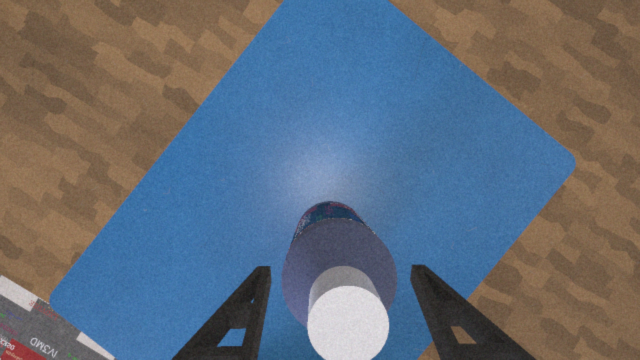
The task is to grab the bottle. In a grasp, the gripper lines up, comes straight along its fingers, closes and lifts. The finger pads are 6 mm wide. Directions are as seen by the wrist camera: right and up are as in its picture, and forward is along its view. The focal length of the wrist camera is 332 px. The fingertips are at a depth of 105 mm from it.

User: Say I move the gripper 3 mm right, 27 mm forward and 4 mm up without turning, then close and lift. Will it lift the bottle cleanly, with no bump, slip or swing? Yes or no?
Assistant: No

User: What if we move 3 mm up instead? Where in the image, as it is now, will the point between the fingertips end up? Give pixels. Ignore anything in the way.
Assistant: [341, 262]

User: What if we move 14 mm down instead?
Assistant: [341, 319]

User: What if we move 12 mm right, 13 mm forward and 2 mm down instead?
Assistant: [372, 267]

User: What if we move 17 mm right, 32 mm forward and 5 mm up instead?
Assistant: [377, 238]
